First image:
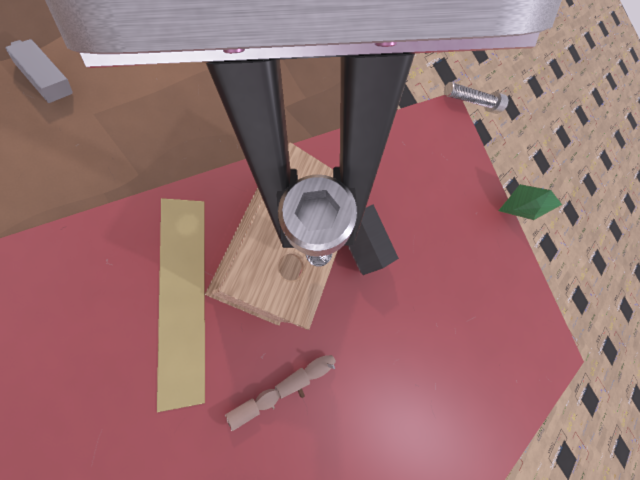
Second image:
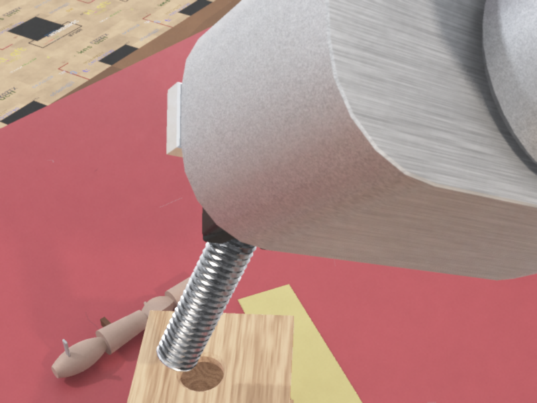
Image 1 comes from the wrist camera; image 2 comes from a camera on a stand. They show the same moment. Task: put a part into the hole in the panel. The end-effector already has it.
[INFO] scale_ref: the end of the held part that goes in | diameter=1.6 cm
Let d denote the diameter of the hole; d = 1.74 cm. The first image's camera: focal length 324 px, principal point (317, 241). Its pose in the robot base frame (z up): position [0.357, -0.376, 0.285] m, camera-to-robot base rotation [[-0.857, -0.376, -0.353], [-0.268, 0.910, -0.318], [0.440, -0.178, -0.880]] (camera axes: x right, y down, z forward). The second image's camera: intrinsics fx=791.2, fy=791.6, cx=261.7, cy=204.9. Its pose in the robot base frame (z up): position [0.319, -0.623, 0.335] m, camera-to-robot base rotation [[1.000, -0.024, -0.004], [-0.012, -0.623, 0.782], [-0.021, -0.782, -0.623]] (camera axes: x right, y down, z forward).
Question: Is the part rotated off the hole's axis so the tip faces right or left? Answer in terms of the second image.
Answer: Left

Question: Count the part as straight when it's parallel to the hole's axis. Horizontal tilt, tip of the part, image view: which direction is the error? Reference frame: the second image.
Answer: Left

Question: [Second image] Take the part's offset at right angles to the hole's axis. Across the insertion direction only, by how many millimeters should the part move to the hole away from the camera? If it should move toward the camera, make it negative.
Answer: +7.6 mm

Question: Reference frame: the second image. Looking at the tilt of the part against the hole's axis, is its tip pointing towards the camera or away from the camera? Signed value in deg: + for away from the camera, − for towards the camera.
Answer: -6

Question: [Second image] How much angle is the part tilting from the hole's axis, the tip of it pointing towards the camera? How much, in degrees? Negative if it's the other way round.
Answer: 6
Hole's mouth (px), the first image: (292, 266)
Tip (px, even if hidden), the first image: (319, 254)
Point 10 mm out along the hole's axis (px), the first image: (298, 265)
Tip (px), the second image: (176, 357)
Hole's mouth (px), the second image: (201, 371)
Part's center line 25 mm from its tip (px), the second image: (201, 306)
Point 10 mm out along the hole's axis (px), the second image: (199, 354)
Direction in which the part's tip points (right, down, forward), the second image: [-0.40, 0.80, 0.44]
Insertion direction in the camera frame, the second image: [0.02, 0.78, 0.62]
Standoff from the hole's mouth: 18.7 mm
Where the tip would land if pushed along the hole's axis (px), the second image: (180, 390)
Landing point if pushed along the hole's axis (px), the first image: (306, 258)

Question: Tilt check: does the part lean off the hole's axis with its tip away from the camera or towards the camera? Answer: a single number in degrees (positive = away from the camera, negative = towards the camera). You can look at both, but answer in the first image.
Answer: 26
